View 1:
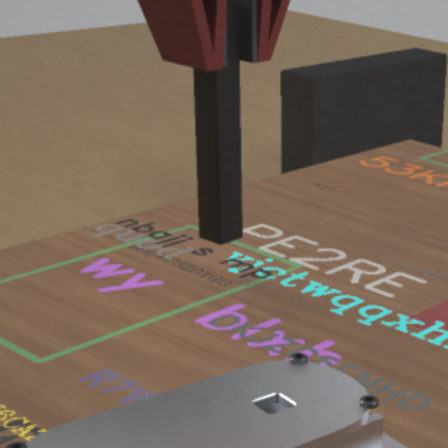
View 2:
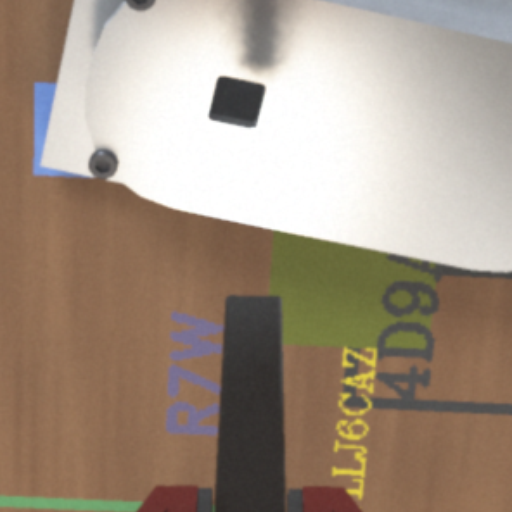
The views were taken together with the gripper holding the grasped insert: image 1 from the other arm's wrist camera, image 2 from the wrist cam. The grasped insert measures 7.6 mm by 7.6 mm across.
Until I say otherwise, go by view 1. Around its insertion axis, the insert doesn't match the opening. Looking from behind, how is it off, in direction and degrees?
Counter-clockwise by 12°

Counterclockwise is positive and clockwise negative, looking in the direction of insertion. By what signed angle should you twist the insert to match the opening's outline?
-12°

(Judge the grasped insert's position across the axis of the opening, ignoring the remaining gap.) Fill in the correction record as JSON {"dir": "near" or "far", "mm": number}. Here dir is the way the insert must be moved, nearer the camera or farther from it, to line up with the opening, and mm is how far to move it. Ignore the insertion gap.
{"dir": "near", "mm": 7}

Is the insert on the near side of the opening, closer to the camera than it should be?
No

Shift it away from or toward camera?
Toward

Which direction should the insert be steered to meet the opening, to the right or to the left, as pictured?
It should be steered to the right.
